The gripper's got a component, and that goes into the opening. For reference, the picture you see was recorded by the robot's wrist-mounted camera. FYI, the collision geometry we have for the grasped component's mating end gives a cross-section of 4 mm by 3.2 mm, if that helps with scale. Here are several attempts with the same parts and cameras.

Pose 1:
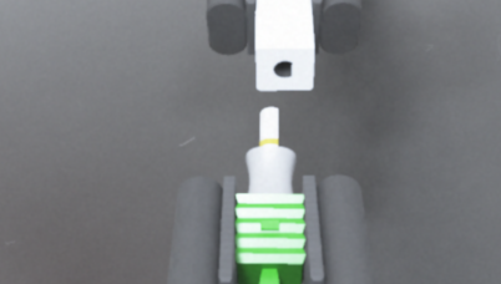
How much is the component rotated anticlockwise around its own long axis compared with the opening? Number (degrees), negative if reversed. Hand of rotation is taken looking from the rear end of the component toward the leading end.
0.0
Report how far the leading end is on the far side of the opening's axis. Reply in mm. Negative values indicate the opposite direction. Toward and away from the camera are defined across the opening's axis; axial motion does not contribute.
1.3
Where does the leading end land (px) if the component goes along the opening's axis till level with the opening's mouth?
(271, 74)

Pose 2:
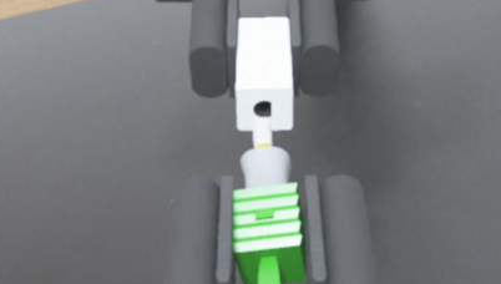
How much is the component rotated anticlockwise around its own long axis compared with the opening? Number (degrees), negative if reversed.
8.3
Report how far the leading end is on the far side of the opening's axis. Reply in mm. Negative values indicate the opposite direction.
-2.9
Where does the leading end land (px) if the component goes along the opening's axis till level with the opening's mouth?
(263, 98)

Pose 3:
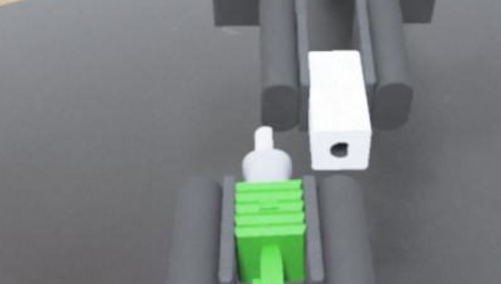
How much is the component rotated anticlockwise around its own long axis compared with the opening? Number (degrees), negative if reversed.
1.6
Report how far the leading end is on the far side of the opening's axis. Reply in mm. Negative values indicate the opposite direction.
-6.3
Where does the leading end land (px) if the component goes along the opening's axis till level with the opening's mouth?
(265, 132)

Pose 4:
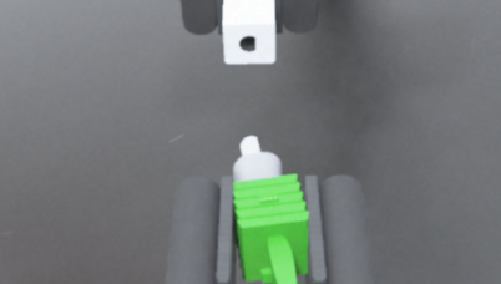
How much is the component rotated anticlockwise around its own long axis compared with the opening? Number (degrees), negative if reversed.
1.0
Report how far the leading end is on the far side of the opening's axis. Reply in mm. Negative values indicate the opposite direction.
1.2
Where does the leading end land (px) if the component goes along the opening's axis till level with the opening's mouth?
(251, 48)

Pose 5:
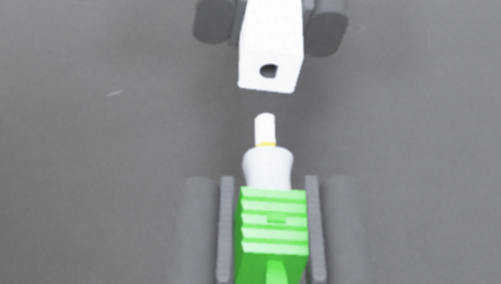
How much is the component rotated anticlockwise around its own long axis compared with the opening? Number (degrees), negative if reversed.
0.9
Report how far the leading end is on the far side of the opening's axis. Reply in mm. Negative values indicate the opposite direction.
1.4
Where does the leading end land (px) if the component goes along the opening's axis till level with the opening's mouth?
(266, 76)

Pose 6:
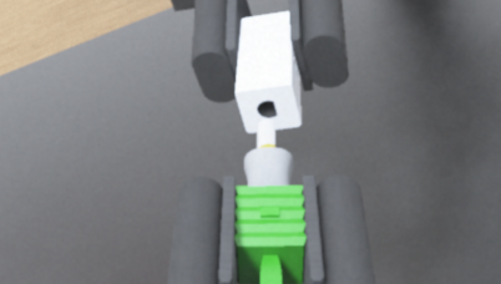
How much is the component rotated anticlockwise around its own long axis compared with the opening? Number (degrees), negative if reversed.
-11.3
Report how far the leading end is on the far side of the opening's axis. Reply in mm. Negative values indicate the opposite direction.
0.0
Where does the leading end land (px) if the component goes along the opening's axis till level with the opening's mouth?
(268, 109)

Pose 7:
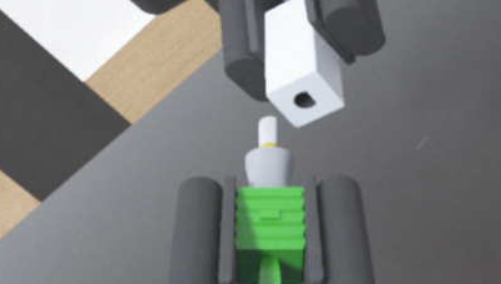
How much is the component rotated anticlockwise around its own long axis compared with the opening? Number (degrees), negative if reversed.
-33.1
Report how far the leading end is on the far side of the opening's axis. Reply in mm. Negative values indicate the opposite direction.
3.4
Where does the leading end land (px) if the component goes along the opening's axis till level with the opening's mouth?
(269, 114)

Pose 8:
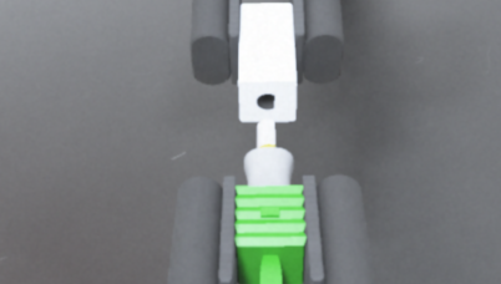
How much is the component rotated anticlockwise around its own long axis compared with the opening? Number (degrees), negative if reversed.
0.0
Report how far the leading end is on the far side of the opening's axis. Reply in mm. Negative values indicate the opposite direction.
0.0
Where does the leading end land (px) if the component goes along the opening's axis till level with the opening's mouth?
(267, 101)
